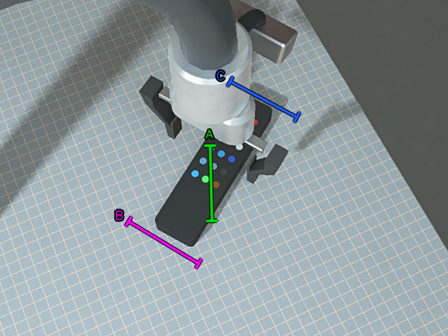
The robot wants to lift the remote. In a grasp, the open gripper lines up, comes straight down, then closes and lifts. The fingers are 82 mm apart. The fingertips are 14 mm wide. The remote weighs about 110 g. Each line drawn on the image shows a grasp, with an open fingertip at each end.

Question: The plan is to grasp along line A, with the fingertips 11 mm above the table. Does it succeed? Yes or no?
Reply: No
